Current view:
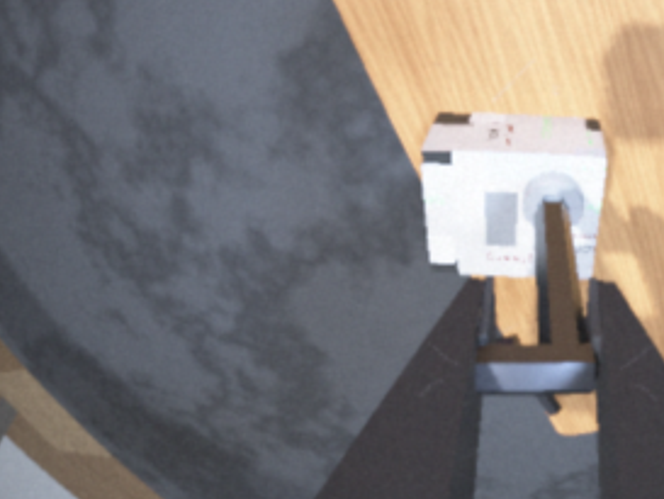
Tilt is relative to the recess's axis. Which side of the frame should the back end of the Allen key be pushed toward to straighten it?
Left

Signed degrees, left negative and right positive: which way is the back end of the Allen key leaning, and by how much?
+3°

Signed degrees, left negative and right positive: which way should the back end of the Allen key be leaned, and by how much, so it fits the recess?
-3°

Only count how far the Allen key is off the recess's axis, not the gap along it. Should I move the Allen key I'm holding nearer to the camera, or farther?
I should move it farther.

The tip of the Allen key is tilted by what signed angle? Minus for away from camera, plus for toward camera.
-4°

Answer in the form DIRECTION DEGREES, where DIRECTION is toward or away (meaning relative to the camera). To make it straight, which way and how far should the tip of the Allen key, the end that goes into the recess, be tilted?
toward 4

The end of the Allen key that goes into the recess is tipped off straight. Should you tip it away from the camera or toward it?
toward
